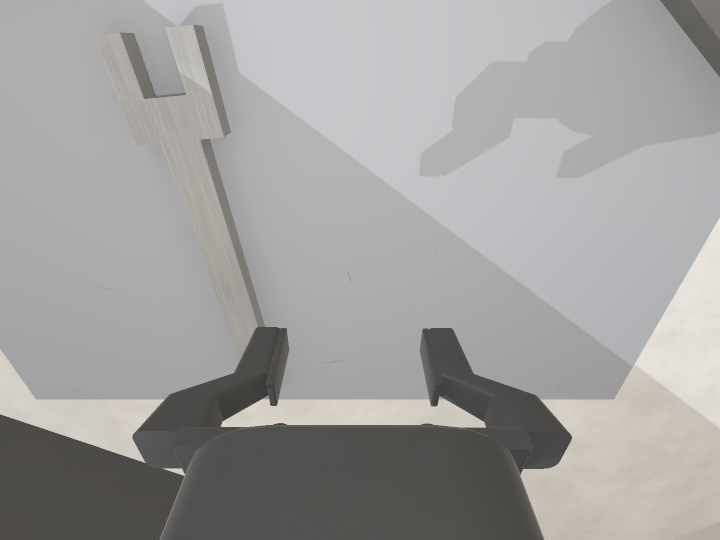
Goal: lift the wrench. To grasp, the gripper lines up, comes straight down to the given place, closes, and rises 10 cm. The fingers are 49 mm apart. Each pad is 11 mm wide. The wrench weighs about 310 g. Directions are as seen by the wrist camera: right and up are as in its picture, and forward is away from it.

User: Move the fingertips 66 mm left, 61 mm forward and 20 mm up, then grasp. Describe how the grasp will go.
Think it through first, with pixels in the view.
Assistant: Open fingertips: [186, 280] and [278, 281]
Their height above the table: 6 mm
Way in: clear.
The fingers overlap it by 4 mm from their tips.
Width at the pads: 17 mm
Once gripped, the pads press on it about 5° from head-on.
Weight: about 310 g
Center of mass: [220, 247], 20 mm horizontally from the middle of where it's gripped
The pads can hold that.
Answer: It's held firmly, and lifts cleanly.
